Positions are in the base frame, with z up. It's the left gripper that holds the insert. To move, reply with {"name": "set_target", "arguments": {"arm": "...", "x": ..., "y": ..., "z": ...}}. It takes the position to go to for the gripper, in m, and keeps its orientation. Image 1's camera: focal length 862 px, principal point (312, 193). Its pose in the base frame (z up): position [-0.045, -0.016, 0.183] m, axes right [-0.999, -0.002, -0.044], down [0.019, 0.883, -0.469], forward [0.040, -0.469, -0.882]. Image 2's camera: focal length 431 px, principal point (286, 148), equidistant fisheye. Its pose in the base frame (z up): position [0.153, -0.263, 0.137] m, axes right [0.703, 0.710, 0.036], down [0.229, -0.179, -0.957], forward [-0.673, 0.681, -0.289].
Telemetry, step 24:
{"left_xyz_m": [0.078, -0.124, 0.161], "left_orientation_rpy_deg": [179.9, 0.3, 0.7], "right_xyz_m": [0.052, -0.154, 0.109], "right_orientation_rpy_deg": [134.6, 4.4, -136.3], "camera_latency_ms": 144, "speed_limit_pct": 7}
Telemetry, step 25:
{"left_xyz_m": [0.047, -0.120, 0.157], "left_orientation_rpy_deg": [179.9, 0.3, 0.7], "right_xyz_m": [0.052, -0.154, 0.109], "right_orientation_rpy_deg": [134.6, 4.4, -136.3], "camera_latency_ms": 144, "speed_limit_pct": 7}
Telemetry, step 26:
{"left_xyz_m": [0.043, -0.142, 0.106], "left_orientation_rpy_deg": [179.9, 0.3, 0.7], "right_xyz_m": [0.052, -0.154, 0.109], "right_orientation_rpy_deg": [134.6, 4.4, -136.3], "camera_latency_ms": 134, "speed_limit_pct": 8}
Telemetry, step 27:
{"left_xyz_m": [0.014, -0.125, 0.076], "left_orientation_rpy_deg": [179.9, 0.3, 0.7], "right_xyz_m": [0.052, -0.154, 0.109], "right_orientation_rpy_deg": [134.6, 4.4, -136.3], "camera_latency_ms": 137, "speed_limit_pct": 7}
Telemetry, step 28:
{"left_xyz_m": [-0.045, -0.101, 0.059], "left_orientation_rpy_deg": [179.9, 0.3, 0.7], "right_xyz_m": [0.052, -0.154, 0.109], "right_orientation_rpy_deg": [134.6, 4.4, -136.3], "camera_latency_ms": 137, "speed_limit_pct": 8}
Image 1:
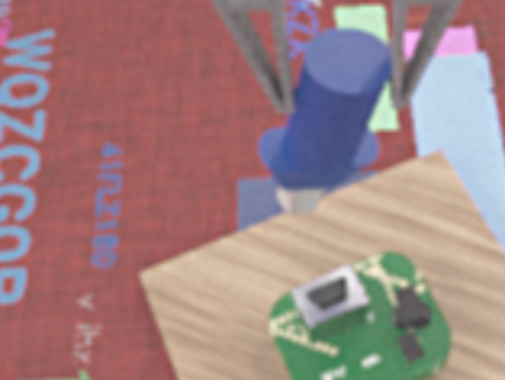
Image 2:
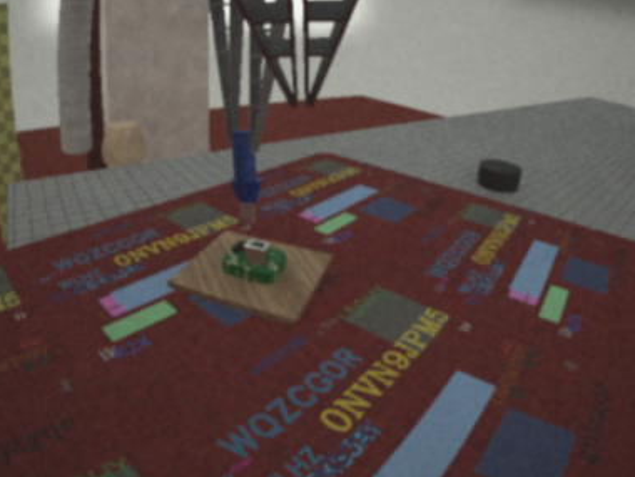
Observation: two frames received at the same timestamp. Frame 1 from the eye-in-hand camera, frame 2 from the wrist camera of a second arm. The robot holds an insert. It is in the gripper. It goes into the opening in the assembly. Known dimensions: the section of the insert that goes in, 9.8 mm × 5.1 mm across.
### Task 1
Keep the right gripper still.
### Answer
{"name": "set_target", "arguments": {"arm": "right", "x": 0.052, "y": -0.154, "z": 0.109}}
